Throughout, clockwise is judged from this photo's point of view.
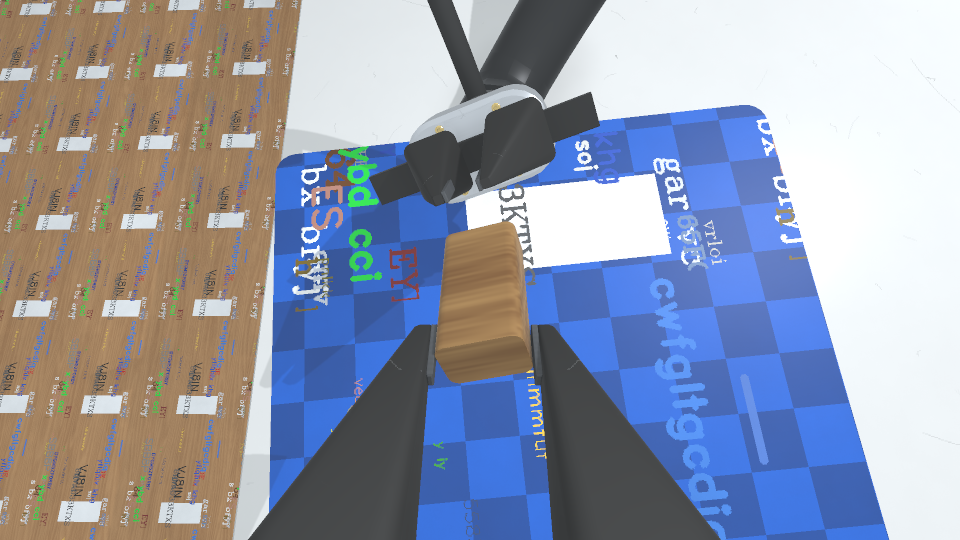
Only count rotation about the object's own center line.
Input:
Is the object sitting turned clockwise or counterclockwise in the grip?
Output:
counterclockwise
